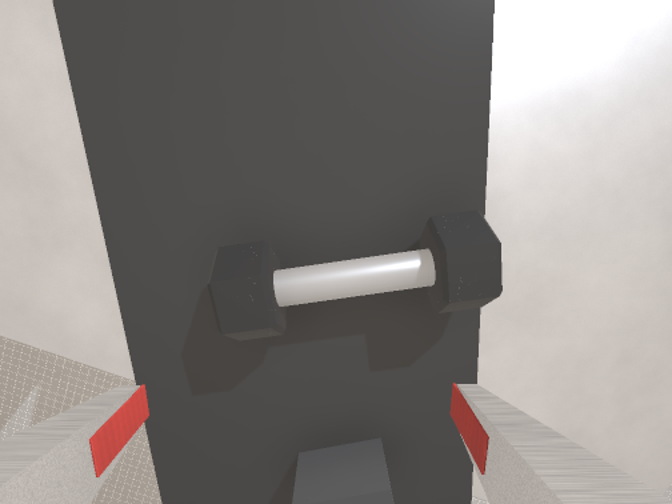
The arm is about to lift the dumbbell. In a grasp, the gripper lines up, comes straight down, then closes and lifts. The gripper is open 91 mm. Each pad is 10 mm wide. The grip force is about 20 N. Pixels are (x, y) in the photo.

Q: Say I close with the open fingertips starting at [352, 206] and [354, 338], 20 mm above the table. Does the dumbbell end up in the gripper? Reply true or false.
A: true
